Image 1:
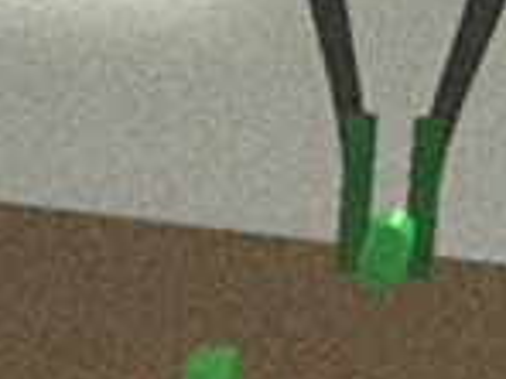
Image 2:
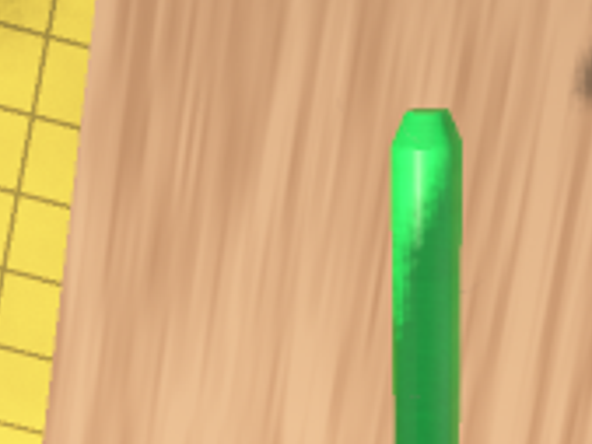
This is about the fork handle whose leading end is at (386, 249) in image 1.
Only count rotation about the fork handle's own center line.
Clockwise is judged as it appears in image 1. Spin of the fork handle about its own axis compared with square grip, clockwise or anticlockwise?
clockwise

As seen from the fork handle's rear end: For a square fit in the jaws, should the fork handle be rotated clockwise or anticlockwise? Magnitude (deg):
clockwise, 11.5°

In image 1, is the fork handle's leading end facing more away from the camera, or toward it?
toward

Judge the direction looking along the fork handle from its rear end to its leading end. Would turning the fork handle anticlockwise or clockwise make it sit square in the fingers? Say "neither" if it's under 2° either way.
clockwise

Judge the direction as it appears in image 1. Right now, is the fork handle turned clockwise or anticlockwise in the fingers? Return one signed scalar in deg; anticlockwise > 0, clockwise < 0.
-11.5
